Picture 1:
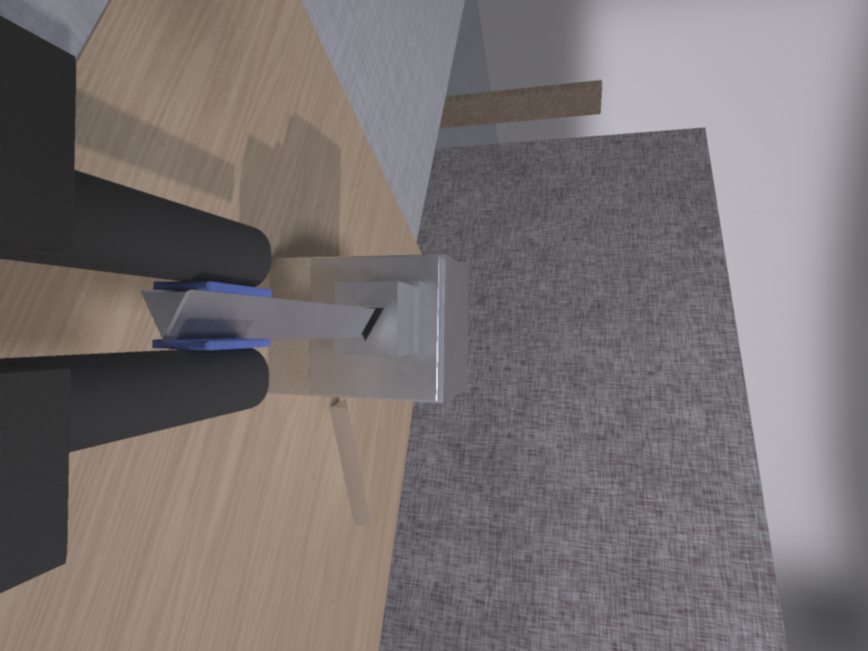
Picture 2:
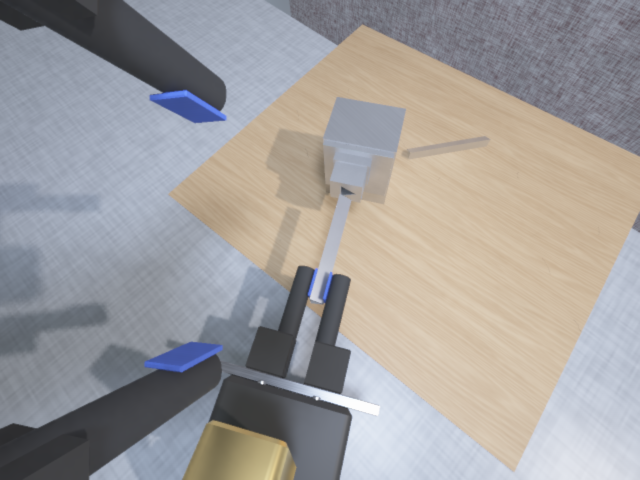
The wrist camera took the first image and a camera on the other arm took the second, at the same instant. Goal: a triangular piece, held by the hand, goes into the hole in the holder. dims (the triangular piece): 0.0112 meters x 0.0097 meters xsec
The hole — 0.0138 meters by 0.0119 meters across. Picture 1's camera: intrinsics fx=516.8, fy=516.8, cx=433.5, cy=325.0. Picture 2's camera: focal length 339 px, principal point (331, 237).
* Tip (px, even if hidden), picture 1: (360, 318)
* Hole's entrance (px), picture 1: (365, 318)
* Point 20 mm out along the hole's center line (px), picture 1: (340, 317)
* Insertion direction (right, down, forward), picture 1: [0.26, 0.01, 0.96]
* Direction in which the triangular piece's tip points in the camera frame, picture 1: [0.26, 0.01, 0.97]
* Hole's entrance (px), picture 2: (345, 192)
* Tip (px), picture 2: (343, 198)
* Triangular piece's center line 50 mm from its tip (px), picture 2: (328, 254)
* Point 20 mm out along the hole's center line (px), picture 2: (339, 213)
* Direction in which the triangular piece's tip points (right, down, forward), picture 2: [0.25, -0.88, 0.40]
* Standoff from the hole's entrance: 6.2 mm
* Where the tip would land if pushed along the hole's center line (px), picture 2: (345, 191)
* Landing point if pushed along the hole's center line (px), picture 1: (367, 318)
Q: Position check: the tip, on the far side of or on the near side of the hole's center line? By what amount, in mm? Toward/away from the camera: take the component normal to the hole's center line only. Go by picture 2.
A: Near side, 0.7 mm
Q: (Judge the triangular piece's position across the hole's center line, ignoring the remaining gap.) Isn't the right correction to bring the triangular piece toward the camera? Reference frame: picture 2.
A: No
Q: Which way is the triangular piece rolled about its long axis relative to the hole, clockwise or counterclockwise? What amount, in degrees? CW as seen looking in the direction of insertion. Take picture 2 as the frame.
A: 0°
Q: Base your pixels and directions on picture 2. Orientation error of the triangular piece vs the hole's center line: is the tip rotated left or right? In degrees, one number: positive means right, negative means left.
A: 0
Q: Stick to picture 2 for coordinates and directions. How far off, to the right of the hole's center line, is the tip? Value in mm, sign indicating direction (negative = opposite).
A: -0.1
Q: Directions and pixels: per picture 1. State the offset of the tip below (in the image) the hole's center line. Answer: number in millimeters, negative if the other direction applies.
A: -0.1
